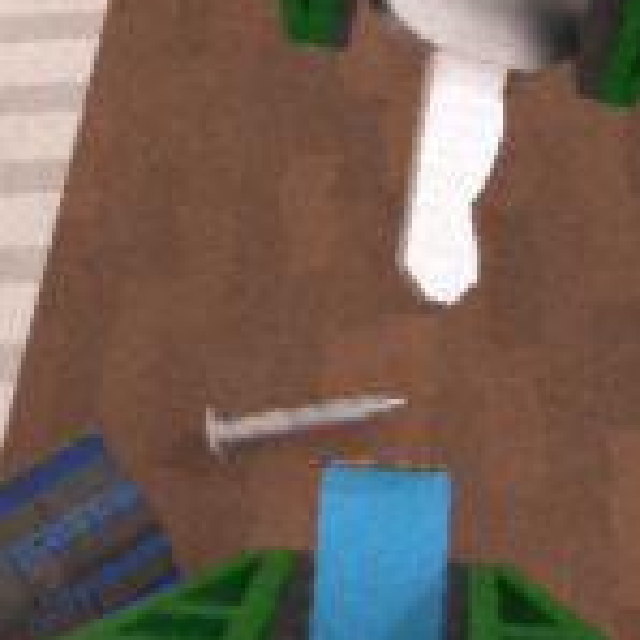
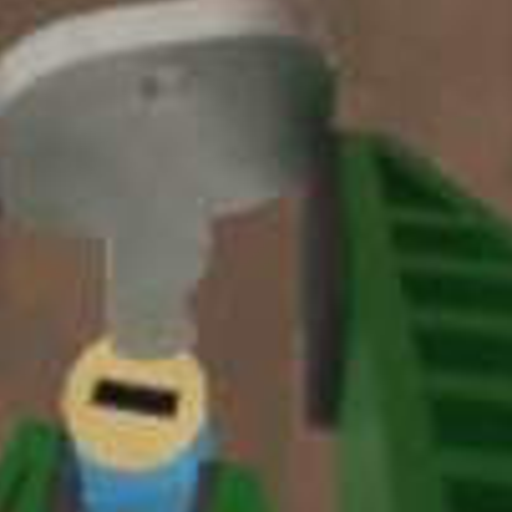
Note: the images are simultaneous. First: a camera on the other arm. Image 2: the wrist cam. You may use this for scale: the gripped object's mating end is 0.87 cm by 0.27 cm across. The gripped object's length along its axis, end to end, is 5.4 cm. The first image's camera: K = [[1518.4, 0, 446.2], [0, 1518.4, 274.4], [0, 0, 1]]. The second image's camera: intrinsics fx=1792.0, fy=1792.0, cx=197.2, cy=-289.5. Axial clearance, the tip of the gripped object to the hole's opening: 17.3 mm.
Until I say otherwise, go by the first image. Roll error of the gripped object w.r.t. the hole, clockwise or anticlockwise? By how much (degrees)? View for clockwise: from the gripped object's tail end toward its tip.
anticlockwise, 22 degrees
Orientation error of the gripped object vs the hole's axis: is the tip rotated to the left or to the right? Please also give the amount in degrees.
left, 5 degrees
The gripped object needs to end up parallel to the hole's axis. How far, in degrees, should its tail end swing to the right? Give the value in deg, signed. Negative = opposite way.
-5
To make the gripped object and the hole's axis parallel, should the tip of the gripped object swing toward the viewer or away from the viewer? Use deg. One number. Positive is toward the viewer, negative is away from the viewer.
-1
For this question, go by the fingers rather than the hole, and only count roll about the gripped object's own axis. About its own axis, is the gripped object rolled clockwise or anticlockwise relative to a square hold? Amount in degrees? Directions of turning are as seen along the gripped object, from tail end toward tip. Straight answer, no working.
anticlockwise, 16 degrees
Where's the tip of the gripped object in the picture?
(434, 302)
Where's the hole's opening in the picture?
(386, 469)
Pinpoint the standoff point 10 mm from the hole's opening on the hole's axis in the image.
(392, 372)
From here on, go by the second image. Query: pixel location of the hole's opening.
(135, 398)
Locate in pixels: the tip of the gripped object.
(156, 347)
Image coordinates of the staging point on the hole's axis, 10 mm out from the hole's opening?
(126, 356)
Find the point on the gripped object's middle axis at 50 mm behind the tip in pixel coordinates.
(163, 52)
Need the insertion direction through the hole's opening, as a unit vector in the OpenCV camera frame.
[0.06, 0.69, 0.72]
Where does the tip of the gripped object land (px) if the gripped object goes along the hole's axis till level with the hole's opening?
(168, 422)
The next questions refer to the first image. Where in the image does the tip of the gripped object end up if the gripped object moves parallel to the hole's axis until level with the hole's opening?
(425, 469)
